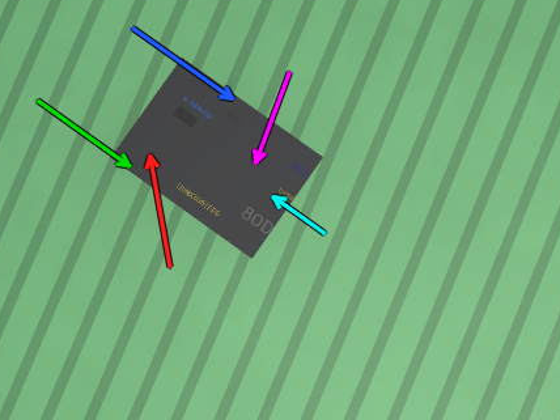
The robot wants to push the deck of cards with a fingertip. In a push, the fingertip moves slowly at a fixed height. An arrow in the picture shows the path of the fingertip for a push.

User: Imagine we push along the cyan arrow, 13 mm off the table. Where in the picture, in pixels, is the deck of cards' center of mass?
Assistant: [217, 156]

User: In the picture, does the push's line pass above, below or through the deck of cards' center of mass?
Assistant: Through it

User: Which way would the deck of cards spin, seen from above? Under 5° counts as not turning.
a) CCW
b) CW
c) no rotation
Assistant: c
